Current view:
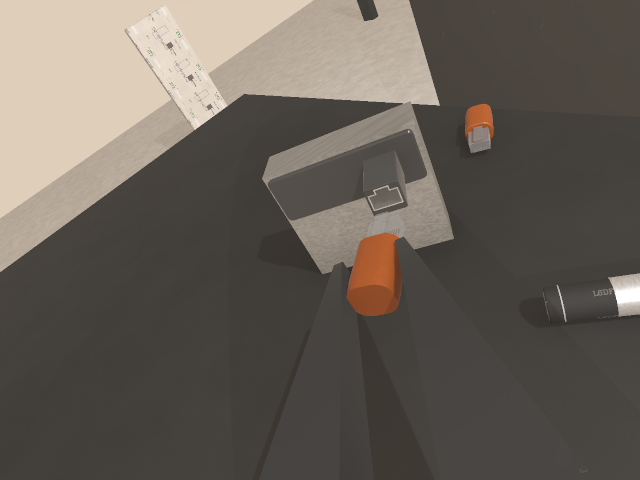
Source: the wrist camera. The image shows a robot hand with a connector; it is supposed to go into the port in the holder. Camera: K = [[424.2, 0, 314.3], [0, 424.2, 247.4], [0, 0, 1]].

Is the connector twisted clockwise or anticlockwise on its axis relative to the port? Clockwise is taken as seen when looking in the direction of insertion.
anticlockwise

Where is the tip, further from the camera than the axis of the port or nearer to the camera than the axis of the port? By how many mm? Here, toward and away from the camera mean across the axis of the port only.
nearer, 0.7 mm

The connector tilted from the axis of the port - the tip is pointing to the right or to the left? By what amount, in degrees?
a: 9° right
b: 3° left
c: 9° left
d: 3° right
a

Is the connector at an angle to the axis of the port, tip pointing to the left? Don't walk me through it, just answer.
no

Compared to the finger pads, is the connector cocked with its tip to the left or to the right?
right
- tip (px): [387, 223]
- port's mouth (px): [385, 199]
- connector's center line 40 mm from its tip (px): [372, 300]
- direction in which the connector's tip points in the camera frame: [0.25, -0.65, 0.72]
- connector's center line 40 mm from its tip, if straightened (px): [392, 302]
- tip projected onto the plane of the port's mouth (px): [386, 197]
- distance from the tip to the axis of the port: 0.7 mm
